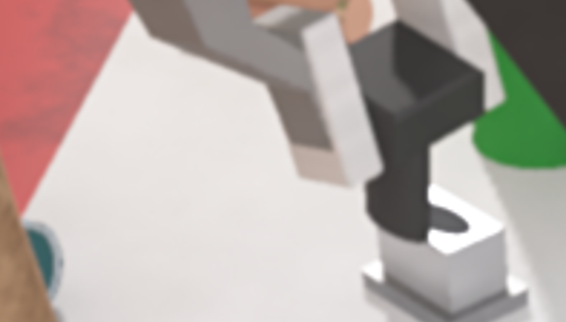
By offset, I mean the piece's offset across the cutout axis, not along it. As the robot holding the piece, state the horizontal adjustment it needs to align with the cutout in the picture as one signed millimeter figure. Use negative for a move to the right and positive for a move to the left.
-7.9 mm

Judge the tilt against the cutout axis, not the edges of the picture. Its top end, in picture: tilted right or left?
right

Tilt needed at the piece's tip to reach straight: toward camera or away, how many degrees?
Toward, 9.6°

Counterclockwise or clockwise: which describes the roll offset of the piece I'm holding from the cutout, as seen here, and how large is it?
Counterclockwise, 6.6°.

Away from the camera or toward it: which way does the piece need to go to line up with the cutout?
away

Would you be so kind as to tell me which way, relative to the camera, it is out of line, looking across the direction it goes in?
Toward the camera

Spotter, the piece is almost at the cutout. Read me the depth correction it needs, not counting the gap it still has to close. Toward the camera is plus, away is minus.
-3.5 mm
